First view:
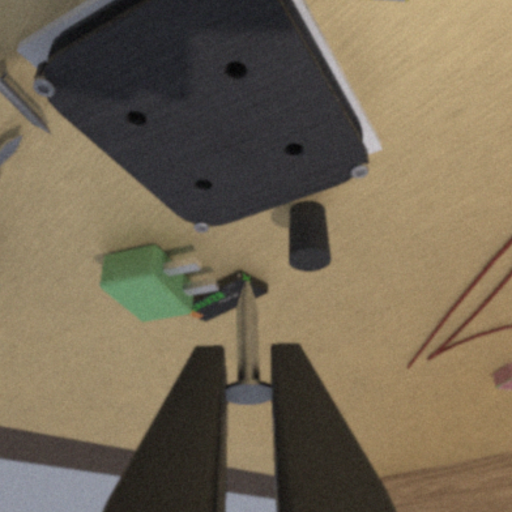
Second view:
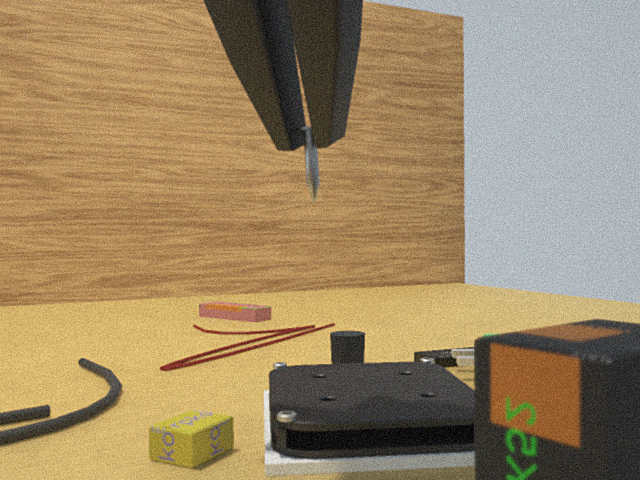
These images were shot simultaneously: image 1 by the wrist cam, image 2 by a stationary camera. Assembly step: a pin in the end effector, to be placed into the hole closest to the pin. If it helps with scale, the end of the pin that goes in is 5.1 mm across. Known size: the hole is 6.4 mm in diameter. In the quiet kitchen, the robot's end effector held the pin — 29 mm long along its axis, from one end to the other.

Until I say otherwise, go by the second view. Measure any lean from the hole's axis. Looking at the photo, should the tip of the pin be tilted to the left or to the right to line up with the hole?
To the left.

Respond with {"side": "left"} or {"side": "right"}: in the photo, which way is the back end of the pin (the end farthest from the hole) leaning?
{"side": "left"}

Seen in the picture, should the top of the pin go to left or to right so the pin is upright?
right

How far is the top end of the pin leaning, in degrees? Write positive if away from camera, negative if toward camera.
-2°

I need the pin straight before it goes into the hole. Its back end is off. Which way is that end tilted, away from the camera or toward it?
Toward the camera.

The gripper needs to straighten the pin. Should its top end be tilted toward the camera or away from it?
away

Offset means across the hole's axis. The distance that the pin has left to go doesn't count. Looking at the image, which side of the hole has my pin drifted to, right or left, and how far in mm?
Left, 4.8 mm

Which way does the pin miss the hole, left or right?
left
